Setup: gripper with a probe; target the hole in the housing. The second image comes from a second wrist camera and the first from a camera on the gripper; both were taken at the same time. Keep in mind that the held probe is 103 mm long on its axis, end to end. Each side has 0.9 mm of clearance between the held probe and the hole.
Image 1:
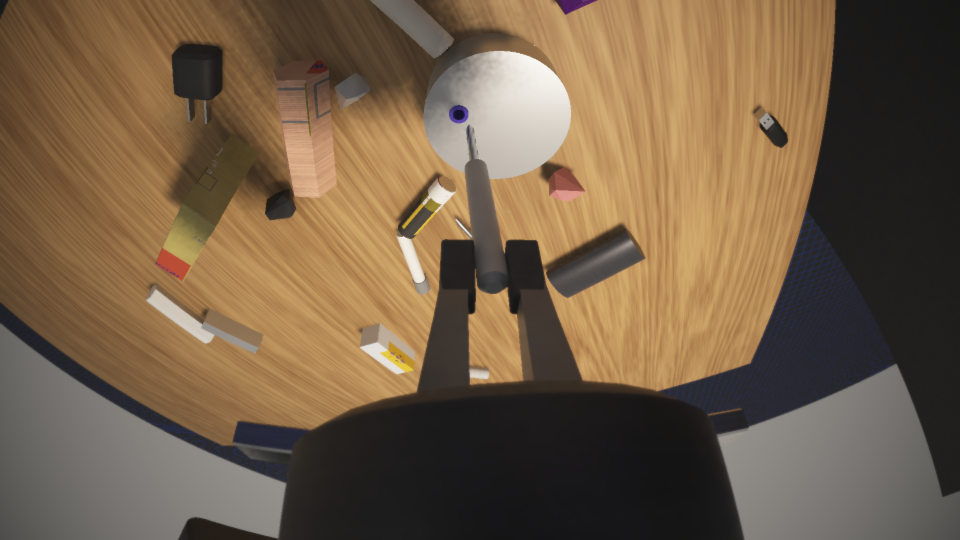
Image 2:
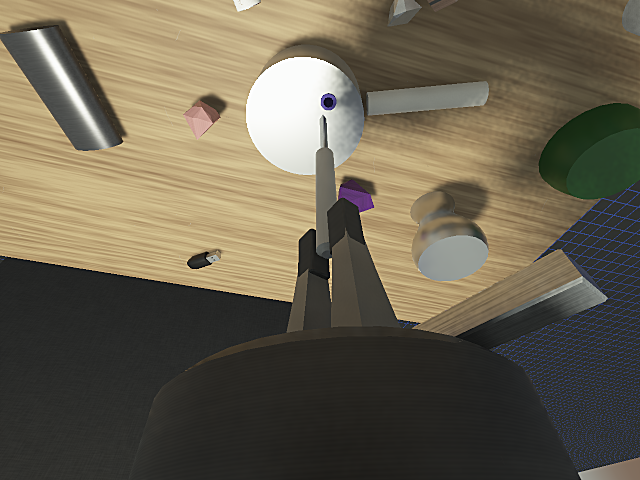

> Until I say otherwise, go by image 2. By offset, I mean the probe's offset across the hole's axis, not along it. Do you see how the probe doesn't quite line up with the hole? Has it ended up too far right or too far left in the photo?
It's ended up too far left.
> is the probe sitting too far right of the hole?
no
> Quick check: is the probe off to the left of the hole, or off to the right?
It's off to the left.
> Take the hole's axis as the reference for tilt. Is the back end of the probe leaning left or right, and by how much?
Right, 2°
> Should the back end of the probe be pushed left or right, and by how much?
Left, 2°
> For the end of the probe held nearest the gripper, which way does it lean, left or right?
right
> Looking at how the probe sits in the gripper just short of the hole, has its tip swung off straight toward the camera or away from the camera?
Its tip has swung 5° toward the camera.
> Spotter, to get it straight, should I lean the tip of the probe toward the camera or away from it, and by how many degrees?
Away from the camera, 5°
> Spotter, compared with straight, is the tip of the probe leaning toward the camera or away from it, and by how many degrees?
Toward the camera, 5°
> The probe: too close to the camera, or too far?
Too far
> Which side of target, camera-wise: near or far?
Far.
